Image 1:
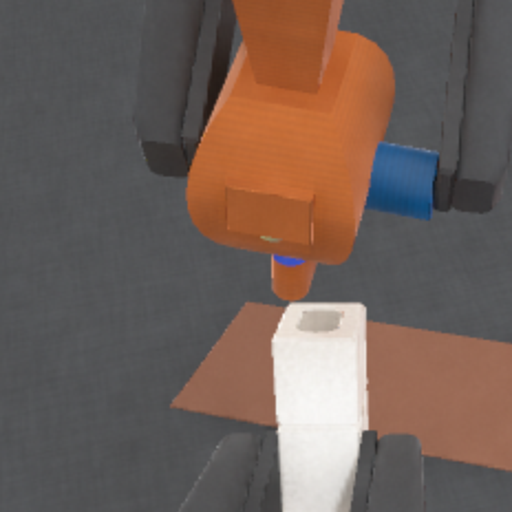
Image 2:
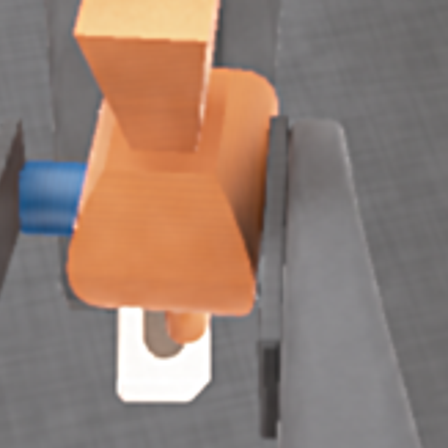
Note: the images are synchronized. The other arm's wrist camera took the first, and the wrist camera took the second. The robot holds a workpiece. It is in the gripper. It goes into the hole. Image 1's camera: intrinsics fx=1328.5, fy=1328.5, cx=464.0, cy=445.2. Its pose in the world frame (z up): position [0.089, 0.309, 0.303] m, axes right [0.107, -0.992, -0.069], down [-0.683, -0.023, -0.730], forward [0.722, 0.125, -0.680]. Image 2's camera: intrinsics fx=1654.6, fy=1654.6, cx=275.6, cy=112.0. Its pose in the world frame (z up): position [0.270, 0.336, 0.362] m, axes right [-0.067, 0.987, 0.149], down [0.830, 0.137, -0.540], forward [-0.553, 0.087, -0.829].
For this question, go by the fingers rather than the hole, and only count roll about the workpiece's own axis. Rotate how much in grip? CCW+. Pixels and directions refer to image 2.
+5°

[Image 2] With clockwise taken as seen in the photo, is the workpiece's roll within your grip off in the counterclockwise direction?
No

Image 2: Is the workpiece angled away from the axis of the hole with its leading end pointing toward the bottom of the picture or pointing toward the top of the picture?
Down

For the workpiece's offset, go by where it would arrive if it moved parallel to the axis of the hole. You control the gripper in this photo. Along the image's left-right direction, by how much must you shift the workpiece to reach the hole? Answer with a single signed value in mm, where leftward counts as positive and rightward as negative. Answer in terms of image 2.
+2.3 mm

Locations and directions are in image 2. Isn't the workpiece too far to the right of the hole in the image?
Yes

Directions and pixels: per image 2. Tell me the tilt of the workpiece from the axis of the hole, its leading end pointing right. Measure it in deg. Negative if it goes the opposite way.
6

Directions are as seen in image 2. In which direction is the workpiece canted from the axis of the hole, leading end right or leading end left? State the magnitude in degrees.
Right, 6°

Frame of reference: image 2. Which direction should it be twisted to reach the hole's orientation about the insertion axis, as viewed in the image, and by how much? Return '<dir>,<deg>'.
counterclockwise,7

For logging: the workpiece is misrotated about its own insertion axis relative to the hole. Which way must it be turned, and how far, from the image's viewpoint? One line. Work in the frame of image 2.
counterclockwise 7 degrees
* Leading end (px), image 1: x=295, y=273
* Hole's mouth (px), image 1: x=320, y=319
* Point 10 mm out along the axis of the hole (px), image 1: x=316, y=226
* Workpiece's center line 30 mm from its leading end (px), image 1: x=295, y=30
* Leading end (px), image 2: x=190, y=309
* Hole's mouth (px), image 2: x=164, y=313
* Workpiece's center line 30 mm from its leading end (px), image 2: x=166, y=88
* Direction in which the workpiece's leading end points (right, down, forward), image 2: [0.03, 0.68, 0.73]
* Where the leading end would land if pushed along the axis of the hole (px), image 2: x=188, y=313
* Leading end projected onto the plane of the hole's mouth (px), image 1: x=298, y=319
